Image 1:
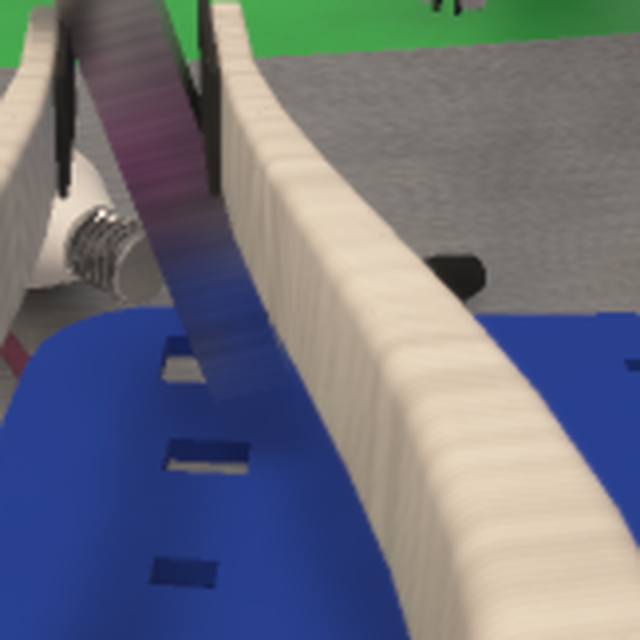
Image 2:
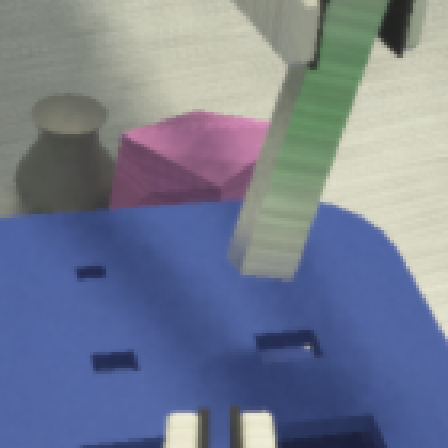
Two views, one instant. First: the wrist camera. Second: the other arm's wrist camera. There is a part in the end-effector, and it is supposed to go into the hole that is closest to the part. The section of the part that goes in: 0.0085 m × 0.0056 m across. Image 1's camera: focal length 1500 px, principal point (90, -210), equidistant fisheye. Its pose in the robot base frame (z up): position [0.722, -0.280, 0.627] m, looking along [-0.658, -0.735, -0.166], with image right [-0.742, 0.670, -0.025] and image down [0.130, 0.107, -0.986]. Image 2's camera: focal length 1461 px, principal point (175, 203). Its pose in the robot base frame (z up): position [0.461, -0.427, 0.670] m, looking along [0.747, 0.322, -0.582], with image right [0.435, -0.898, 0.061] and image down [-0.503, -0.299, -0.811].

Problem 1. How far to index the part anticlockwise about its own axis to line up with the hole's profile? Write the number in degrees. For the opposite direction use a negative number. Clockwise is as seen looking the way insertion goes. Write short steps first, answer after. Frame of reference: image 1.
Across its lower end, its midline runs from (213, 384) to (290, 366)
Matched to the hole, that would run from (213, 382) to (290, 368)
So it's rolled about 4° anticlockwise
Final answer: -4

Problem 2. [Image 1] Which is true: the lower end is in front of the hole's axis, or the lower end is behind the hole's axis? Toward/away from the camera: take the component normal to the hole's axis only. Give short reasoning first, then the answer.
Image 1: lower end at (252, 375), hole at (207, 455)
Image 2: lower end at (259, 268), hole at (288, 345)
Let g be the gap along the axis, d the offset away from image 1's camera, and s the offset to the right in image 1
s ≈ 4.8 mm
In image 1 it looks 8.7 mm out along the axis: 0.82 g + 0.57 d - 0.01 s = 8.7
In image 2 it looks 10.4 mm out along the axis: 0.76 g - 0.59 d - 0.28 s = 10.4
Solving: g = 12.9 mm, d = -3.3 mm
Final answer: In front

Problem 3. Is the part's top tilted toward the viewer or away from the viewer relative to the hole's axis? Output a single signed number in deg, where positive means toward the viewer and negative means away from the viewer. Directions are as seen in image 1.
+11

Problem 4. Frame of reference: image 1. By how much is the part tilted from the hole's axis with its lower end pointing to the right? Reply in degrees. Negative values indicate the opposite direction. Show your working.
Lower end at (252, 375)
30 mm back along its center line: (168, 156)
If it were straight, that would be at (256, 119)
The difference has a component of 86.8 px to the left
At about 10.23 px/mm, that's 86.8 / 10.23 = 8.5 mm
Its top leans asin(8.5 / 30) = 16° that way, so its lower end points to the right
Final answer: +16

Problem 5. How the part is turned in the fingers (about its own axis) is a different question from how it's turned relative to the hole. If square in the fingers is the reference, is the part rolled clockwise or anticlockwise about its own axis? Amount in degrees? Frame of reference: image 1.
Clockwise, 3°

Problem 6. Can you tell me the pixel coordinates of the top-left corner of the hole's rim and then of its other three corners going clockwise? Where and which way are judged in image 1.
(169, 438), (250, 442), (246, 474), (162, 469)

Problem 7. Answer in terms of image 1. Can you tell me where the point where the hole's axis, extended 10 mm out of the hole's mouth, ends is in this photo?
(207, 382)

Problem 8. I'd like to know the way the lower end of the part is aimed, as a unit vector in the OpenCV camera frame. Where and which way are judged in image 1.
[0.32, 0.90, 0.30]

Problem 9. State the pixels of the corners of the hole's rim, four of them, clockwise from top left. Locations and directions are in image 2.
(252, 334), (312, 329), (324, 357), (263, 363)

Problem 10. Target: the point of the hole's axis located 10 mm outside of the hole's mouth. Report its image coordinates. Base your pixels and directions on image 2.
(295, 293)

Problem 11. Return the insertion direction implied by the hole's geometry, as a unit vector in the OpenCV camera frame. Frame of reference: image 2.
[-0.06, 0.81, 0.58]

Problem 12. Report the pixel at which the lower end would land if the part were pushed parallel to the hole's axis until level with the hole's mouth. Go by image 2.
(251, 336)

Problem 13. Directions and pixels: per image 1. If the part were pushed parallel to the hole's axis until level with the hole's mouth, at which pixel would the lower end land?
(249, 472)
